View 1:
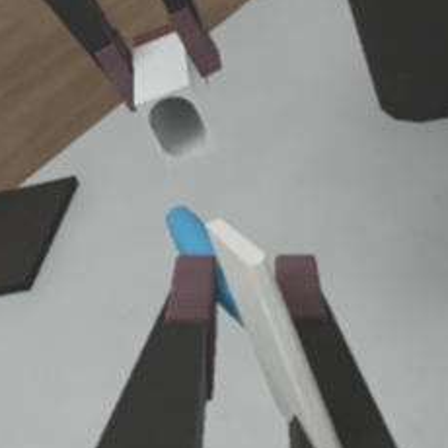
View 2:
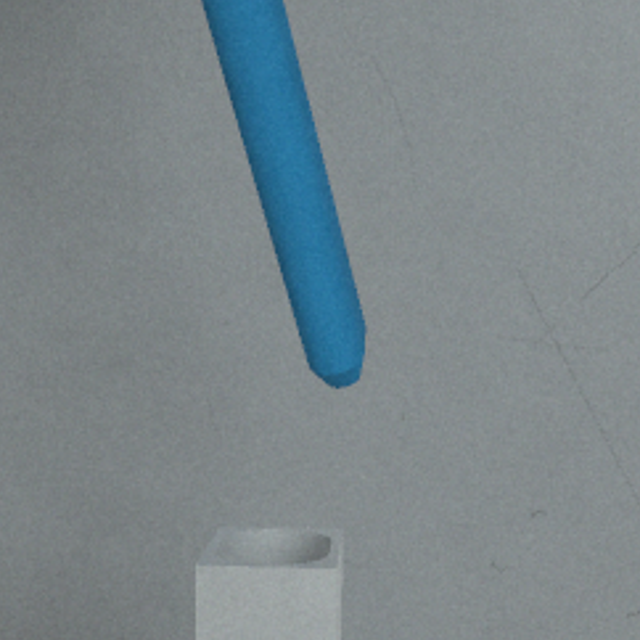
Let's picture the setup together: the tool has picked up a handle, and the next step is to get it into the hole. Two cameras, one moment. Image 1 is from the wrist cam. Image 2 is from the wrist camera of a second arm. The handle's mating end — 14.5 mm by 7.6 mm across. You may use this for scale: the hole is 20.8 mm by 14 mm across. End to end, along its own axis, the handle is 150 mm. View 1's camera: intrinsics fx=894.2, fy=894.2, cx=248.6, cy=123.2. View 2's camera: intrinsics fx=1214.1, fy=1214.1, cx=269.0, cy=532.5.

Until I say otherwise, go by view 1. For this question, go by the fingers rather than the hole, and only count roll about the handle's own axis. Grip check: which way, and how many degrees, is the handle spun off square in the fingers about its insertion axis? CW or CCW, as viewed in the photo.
CCW 21°
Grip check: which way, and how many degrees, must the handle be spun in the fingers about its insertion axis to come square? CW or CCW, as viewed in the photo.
CW 21°
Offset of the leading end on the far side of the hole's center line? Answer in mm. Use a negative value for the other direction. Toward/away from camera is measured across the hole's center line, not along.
21
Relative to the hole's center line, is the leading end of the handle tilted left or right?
left
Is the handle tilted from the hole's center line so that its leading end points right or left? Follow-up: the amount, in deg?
5° left
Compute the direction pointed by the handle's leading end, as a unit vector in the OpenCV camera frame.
[-0.16, 0.00, 0.99]
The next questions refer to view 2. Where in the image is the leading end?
(344, 370)
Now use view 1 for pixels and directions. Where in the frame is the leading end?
(183, 229)
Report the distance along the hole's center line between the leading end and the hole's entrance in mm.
20 mm
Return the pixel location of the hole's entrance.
(178, 127)
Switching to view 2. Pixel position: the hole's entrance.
(274, 545)
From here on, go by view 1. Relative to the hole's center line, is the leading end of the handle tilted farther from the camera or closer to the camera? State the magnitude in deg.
30° farther
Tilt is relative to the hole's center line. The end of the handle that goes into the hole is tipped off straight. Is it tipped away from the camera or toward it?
away
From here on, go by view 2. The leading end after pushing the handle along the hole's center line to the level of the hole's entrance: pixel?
(341, 518)
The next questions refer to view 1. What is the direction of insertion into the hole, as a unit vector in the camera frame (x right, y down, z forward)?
[-0.12, -0.51, 0.85]
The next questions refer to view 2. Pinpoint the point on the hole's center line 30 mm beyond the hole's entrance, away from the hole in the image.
(276, 299)
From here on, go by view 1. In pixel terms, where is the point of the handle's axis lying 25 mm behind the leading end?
(192, 240)
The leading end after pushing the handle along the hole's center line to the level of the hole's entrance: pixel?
(179, 187)
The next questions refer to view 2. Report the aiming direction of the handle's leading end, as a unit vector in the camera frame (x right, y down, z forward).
[0.27, 0.76, 0.60]
